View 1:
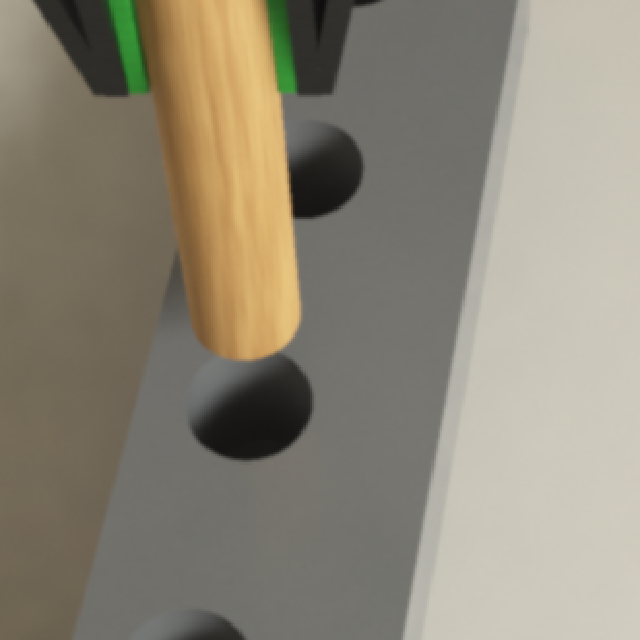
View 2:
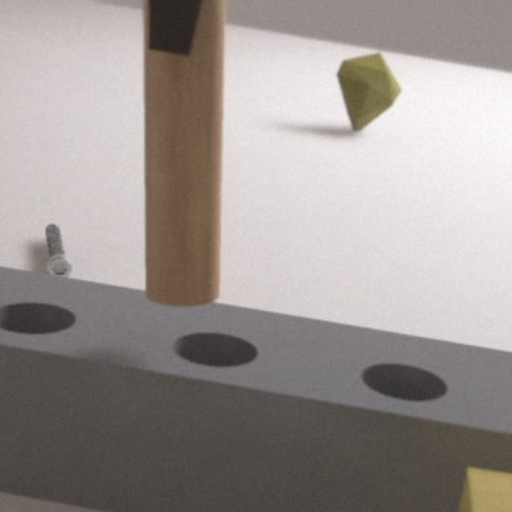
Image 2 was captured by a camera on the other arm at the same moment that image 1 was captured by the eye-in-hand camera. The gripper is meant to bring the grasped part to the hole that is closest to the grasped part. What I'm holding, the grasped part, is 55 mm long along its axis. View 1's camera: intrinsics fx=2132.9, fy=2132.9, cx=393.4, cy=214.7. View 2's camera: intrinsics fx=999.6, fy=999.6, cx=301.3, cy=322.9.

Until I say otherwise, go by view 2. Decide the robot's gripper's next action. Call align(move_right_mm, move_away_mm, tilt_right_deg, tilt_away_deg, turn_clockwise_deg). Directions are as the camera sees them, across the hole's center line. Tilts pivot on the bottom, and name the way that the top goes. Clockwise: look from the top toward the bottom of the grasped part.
align(5.9, -0.4, 4, 0, 0)
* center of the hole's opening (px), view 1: (249, 403)
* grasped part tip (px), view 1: (245, 314)
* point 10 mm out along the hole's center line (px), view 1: (241, 357)
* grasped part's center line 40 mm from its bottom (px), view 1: (212, 64)
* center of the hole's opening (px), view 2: (215, 349)
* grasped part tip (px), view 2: (182, 293)
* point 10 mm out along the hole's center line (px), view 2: (220, 290)
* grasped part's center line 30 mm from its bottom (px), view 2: (183, 99)
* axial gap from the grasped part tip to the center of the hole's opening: 8.8 mm
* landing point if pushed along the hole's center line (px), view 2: (178, 345)
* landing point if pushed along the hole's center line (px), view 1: (252, 354)
